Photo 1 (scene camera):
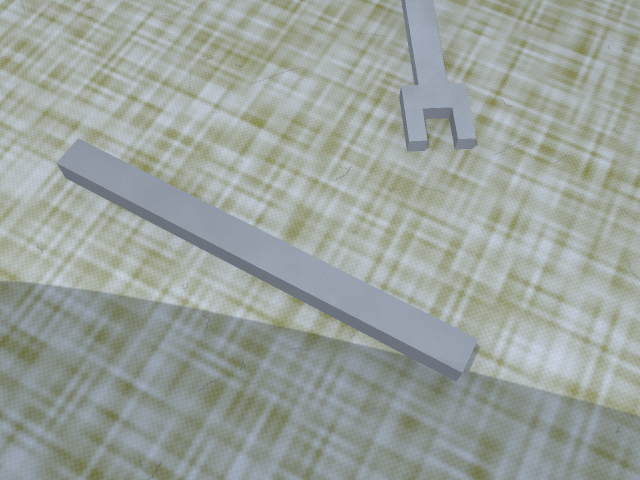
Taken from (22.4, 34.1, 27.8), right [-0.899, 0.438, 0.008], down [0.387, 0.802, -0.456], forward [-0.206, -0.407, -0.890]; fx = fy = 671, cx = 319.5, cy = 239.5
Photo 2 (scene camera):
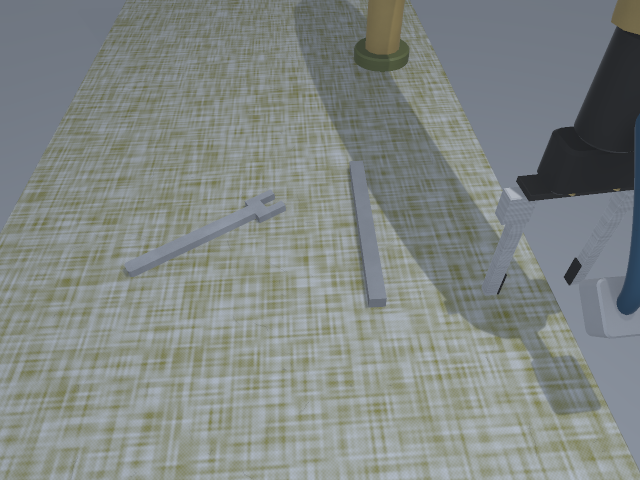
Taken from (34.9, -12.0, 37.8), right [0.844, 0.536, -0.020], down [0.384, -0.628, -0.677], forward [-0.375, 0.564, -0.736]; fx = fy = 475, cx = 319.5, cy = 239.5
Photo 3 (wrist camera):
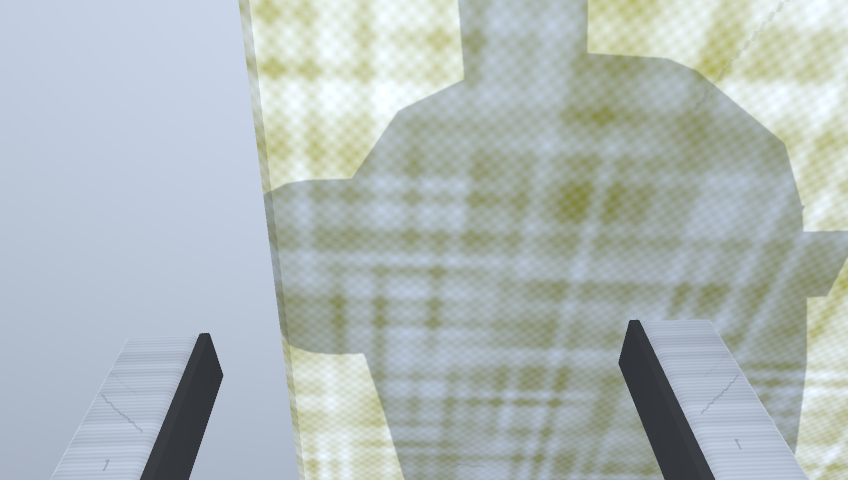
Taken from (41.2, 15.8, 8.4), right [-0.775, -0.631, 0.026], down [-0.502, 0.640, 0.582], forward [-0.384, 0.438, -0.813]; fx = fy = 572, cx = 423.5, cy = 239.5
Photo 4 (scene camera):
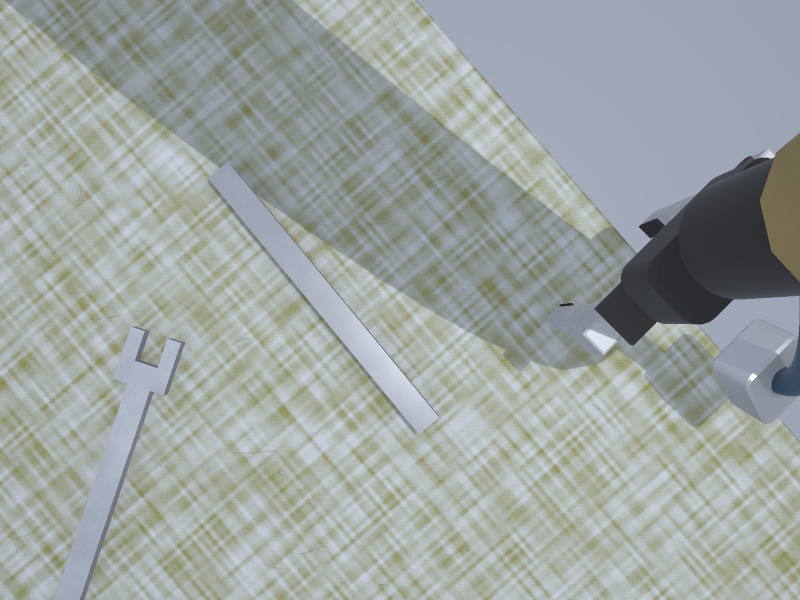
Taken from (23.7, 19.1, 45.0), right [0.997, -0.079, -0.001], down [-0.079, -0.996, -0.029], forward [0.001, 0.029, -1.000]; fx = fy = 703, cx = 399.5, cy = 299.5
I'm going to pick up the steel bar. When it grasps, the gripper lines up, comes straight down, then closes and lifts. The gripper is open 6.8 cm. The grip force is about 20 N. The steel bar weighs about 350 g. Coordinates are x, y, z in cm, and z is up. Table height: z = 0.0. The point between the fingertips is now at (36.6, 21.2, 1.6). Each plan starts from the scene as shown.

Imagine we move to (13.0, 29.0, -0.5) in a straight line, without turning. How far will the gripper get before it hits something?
About 15.1 cm

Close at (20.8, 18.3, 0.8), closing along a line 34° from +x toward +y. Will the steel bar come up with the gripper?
Yes

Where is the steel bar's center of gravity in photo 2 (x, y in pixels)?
(365, 224)

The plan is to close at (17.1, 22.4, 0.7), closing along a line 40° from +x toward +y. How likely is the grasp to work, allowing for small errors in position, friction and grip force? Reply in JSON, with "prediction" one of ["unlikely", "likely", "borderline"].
{"prediction": "likely"}

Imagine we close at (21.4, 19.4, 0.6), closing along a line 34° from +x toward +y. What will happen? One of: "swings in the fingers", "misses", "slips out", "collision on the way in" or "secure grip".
secure grip

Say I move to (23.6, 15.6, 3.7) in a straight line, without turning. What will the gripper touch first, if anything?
Nothing

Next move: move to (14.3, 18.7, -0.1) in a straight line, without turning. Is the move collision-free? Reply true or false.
false

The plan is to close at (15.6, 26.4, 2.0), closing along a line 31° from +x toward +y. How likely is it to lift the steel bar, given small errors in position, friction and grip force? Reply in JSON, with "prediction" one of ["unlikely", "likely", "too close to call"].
{"prediction": "unlikely"}

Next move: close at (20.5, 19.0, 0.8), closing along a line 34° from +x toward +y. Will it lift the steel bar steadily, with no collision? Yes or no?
Yes

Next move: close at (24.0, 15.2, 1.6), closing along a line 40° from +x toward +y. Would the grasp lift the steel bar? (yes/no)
no

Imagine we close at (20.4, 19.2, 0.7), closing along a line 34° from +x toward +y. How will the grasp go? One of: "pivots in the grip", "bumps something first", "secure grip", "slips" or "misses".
secure grip
